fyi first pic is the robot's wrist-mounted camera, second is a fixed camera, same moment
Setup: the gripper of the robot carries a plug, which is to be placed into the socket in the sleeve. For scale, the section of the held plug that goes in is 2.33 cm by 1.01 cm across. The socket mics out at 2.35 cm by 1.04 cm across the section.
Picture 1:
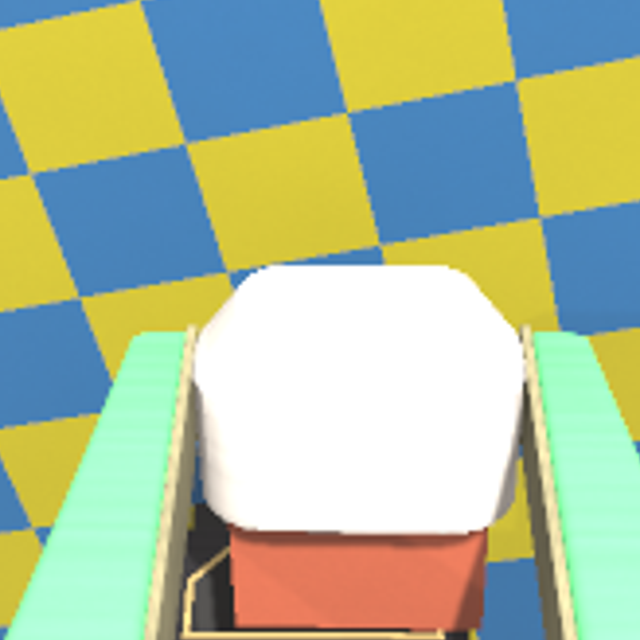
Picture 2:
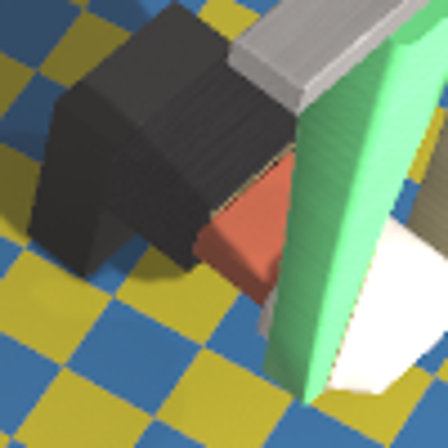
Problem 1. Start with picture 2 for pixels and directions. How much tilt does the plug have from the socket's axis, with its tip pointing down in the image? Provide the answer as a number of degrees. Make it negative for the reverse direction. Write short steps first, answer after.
Tip at [239, 208]
30 mm back along its center line: [389, 324]
If it were straight, that would be at [390, 323]
The difference has a component of 1.4 px down in the image
At about 6.42 px/mm, that's 1.4 / 6.42 = 0.2 mm
Its rear end leans asin(0.2 / 30) = 0° that way
Answer: 0

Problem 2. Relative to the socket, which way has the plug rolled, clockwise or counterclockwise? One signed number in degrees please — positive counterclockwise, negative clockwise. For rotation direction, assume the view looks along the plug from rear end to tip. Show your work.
Across its tip, its midline runs from [192, 249] to [285, 168]
Matched to the socket, that would run from [192, 249] to [286, 167]
So it's rolled about 1° clockwise
Answer: -1

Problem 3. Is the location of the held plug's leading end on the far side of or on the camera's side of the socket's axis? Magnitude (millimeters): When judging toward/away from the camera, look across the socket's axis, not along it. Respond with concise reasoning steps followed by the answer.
Picture 2: tip at [239, 208], socket at [256, 191]
Picture 1: tip at [357, 589], socket at [312, 590]
Let g be the gap along the axis, d the offset away from picture 2's camera, and s the offset downward in picture 2
s ≈ 3.7 mm
In picture 2 it looks -0.4 mm out along the axis: 0.96 g + 0.27 d = -0.4
In picture 1 it looks 4.4 mm across the axis (right is positive): -0.53 d + 0.85 s = 4.4
Solving: g = 0.2 mm, d = -2.4 mm
Answer: 2.4 mm to the camera's side

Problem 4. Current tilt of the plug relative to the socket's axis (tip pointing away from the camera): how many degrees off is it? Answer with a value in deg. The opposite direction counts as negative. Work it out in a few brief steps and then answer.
If it were straight, the plug would be seen about 75° from end-on
It's seen about 75° from end-on
Its rear end leans 75 - 75 = 0°
Answer: 0
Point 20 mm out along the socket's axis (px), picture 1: [307, 441]
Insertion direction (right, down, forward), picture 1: [0.06, 0.81, 0.58]
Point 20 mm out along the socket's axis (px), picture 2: [356, 267]
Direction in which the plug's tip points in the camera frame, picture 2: [-0.68, -0.57, 0.46]
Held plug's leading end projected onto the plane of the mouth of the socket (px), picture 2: [238, 207]
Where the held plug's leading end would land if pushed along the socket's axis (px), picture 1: [357, 590]
